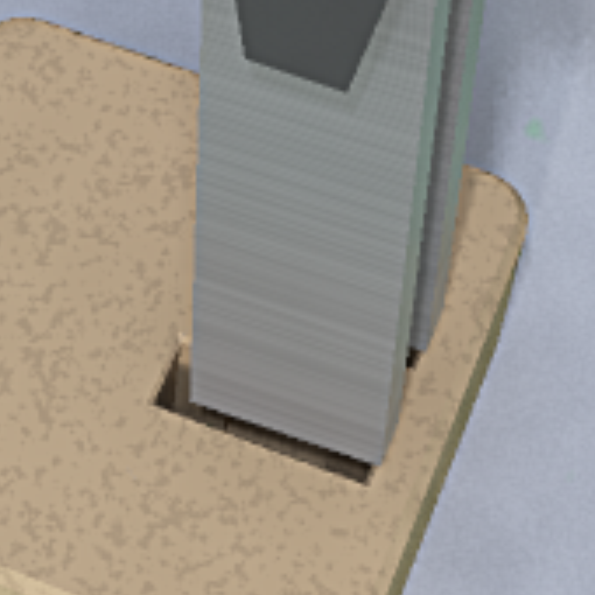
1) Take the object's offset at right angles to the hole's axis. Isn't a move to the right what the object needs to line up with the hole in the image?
No

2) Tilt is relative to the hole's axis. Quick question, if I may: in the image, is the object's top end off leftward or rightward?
It is off 3° leftward.

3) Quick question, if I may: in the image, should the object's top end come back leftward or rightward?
It should come back 3° rightward.
